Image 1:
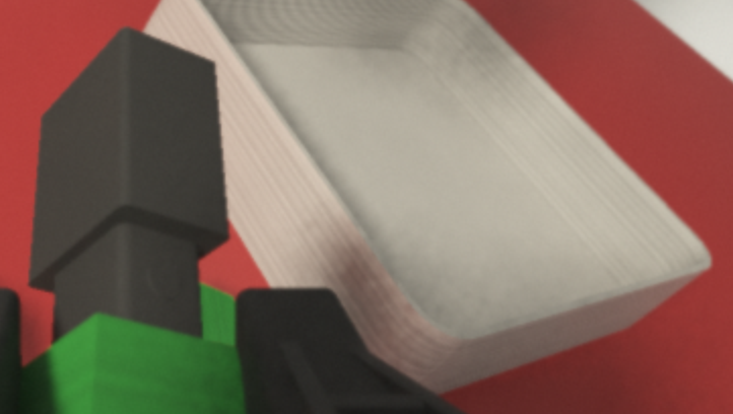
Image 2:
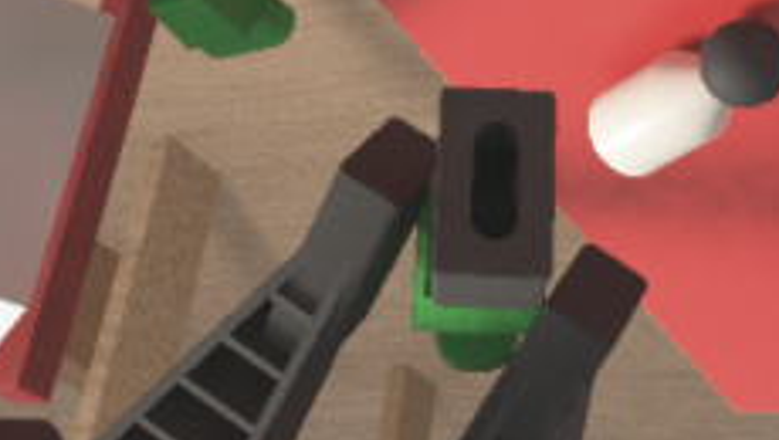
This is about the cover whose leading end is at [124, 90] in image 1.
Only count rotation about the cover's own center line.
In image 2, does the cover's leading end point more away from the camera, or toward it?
Toward
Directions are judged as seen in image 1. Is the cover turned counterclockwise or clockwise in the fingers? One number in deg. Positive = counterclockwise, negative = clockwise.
-31
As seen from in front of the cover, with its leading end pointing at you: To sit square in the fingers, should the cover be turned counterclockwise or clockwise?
Clockwise
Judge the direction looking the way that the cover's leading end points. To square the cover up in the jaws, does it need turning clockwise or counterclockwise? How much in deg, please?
Counterclockwise, 31°
